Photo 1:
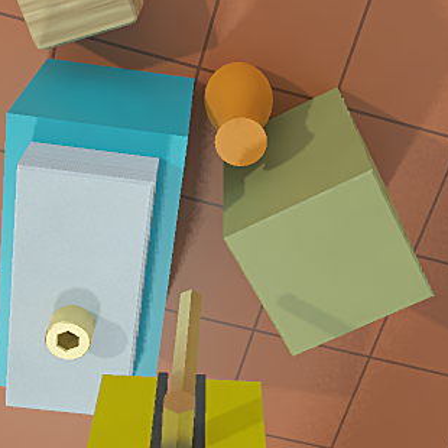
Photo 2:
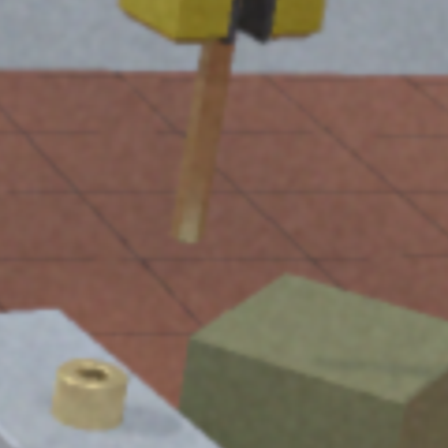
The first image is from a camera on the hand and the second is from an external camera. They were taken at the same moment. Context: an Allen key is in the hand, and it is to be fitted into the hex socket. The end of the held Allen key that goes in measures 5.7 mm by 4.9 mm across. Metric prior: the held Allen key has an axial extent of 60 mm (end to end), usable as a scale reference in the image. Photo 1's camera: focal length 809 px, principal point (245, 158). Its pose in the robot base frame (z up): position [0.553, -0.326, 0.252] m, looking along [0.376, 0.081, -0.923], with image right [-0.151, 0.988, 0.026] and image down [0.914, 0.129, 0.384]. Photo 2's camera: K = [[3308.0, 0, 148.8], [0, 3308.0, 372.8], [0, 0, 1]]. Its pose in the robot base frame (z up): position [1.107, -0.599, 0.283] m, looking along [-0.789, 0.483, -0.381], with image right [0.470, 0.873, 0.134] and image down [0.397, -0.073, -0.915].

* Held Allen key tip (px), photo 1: (190, 298)
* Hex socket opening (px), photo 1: (67, 341)
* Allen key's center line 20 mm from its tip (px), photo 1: (186, 352)
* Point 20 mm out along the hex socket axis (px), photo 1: (52, 392)
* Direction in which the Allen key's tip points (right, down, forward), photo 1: [-0.01, -0.42, 0.91]
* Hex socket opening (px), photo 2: (93, 372)
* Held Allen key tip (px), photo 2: (186, 238)
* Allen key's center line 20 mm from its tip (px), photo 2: (204, 129)
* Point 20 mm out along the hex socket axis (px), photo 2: (109, 257)
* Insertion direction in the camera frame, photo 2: [-0.13, 0.91, 0.38]
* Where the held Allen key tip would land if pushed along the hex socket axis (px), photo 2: (176, 302)
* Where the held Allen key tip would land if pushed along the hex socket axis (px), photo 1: (192, 272)
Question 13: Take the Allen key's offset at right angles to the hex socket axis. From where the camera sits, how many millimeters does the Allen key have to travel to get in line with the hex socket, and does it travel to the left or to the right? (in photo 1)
27.4 mm, to the left
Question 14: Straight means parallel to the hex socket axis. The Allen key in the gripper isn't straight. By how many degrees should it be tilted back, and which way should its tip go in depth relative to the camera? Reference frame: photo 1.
2°, tip away from the camera
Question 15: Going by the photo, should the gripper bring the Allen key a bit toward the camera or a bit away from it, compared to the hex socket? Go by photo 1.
A bit away from the camera, 26.5 mm.
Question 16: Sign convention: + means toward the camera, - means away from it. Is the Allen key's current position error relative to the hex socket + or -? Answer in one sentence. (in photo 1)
The error is +.
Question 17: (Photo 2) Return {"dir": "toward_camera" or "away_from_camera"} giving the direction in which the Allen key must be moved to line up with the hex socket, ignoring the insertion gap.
{"dir": "toward_camera"}
